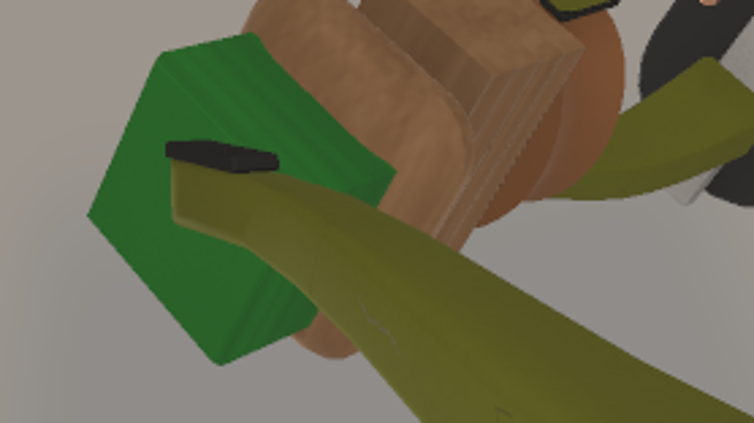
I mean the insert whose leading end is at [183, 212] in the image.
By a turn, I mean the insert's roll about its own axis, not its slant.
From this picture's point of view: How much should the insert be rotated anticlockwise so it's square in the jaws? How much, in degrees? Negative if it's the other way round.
-2.8

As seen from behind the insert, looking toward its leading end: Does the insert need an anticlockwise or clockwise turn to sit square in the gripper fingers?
Anticlockwise

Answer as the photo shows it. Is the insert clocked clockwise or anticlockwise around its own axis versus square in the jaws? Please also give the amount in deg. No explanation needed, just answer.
2.8 deg anticlockwise

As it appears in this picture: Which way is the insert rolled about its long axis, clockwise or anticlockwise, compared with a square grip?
Anticlockwise

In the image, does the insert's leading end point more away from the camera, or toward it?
Toward
